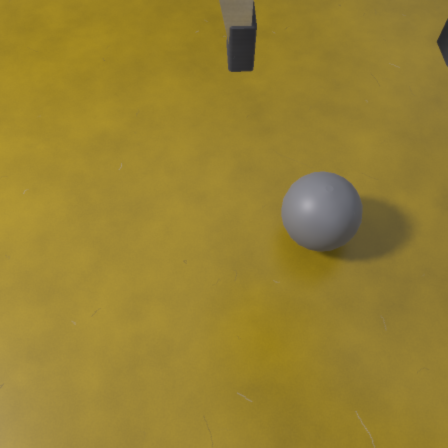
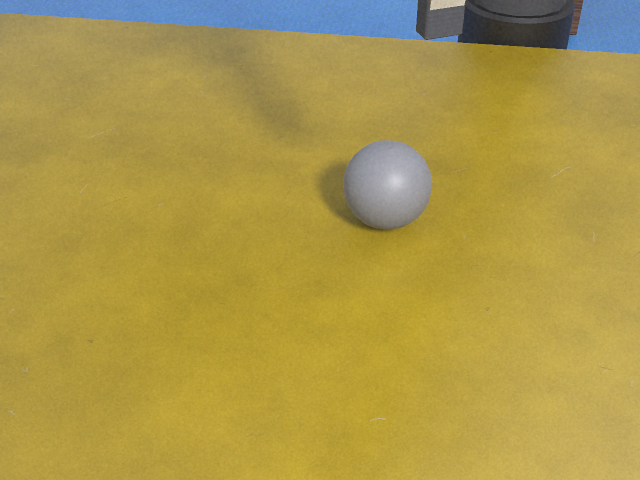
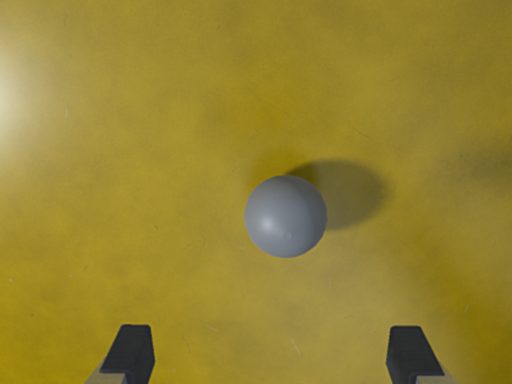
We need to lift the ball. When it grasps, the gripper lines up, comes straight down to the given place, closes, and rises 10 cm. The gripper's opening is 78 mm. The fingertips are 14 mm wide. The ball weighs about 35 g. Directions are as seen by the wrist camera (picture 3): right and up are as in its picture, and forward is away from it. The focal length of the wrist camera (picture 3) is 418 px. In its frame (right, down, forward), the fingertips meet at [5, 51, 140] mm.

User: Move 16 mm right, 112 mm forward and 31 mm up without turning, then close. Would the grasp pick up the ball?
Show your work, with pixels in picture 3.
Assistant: Open fingertips: [224, 225] and [354, 224]
Their height above the table: 19 mm
Way in: clear.
The fingers overlap it by 30 mm from their tips.
Width at the pads: 47 mm
Once gripped, the pads press on it head-on.
Weight: about 35 g
Center of mass: [285, 216], 8 mm horizontally from the middle of where it's gripped
The pads can hold that.
Answer: Yes.

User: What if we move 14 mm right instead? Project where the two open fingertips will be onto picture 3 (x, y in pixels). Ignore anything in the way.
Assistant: [194, 344] and [428, 345]

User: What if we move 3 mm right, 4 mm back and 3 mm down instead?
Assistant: [159, 357] and [401, 359]
